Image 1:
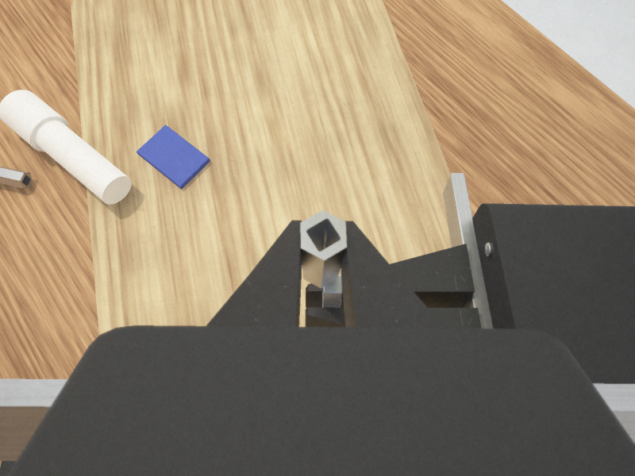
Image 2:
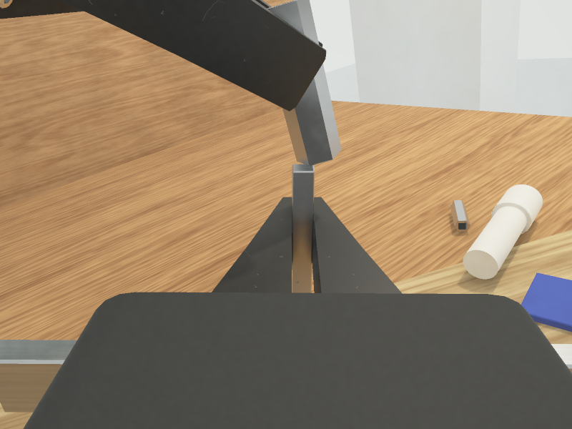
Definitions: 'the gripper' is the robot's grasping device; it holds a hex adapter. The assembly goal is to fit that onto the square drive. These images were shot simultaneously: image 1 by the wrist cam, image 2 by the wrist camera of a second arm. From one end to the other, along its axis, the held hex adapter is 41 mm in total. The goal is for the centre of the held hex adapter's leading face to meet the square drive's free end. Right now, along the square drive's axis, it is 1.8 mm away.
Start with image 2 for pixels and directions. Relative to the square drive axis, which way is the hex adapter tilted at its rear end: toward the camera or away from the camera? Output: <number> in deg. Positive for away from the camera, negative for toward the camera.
-1
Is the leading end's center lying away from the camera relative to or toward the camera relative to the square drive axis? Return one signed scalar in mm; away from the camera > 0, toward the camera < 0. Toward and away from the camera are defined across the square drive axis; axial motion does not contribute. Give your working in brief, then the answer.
Image 2: leading end at [319, 156], square drive at [303, 167]
Image 1: leading end at [320, 268], square drive at [332, 283]
Let g be the gap along the axis, d the offset away from image 2's camera, and s the offset to the right in image 2
s ≈ 4.6 mm
In image 2 it looks 3.2 mm out along the axis: 0.94 g + 0.35 d - 0.01 s = 3.2
In image 1 it looks -4.6 mm across the axis (right is positive): -1.0 d - 0.03 s = -4.6
Solving: g = 1.8 mm, d = 4.5 mm
Answer: 4.5
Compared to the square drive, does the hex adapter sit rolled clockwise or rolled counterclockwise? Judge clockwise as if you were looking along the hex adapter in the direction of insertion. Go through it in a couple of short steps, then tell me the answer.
Across its leading end, its midline runs from [303, 164] to [335, 148]
Matched to the square drive, that would run from [299, 161] to [338, 151]
So it's rolled about 32° counterclockwise
Answer: counterclockwise
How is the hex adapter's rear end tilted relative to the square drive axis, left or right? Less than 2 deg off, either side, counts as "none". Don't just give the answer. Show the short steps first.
Leading end at [319, 156]
30 mm back along its center line: [293, 51]
If it were straight, that would be at [322, 46]
The difference has a component of 29.0 px left
At about 3.84 px/mm, that's 29.0 / 3.84 = 7.6 mm
Its rear end leans asin(7.6 / 30) = 15° that way, so its leading end points right
Answer: left
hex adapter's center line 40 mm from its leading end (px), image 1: [323, 236]
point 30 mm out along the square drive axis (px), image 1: [336, 239]
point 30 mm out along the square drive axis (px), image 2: [304, 55]
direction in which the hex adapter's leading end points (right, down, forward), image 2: [0.26, 0.86, 0.44]
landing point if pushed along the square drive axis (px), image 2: [319, 162]
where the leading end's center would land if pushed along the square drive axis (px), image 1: [320, 271]
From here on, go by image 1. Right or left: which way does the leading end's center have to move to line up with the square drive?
right
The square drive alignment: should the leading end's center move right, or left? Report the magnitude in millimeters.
right, 4.5 mm
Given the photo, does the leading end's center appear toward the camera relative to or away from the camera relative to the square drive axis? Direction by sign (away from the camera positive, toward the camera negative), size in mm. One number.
4.6
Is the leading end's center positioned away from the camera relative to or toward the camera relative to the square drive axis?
away
